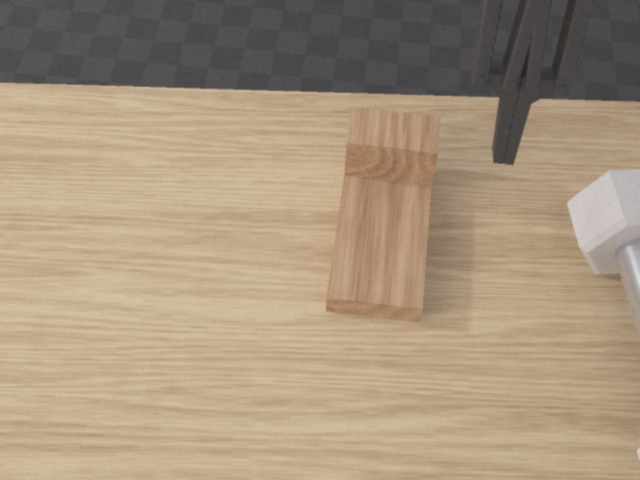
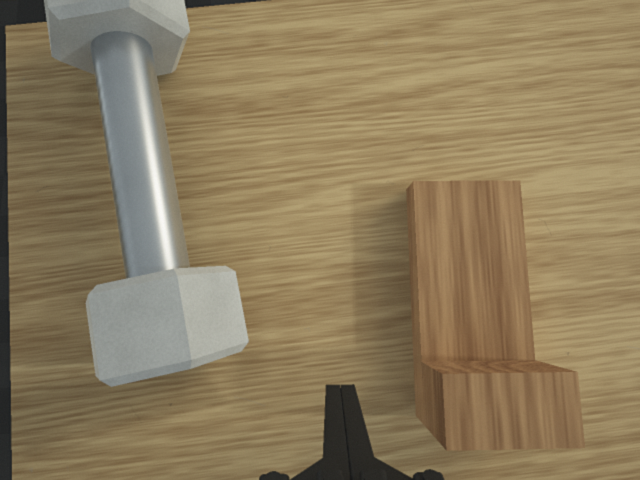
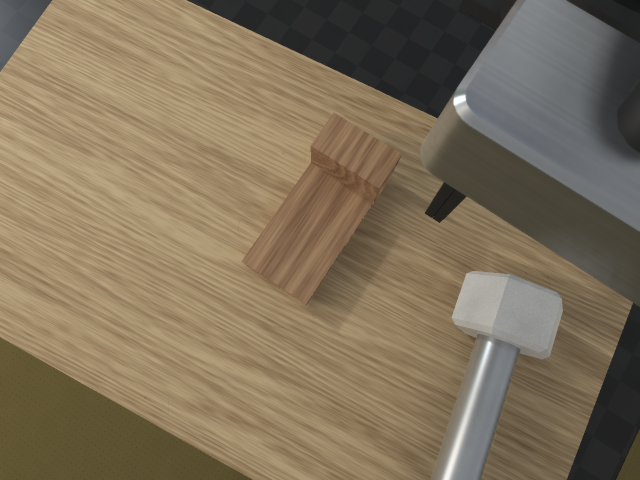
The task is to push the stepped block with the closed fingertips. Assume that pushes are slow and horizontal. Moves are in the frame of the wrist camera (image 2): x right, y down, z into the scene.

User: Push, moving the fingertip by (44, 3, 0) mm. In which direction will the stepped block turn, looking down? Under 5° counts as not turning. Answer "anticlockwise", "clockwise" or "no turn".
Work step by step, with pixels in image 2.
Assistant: The push goes from (339, 404) to (459, 412).
In image 2, it goes mostly right.
The center of mass is at (476, 327). Projected to the push's height, it's at (492, 330).
The push's line passes below the center of mass.
Pushing right, below the center of mass, turns it counterclockwise.
Answer: anticlockwise
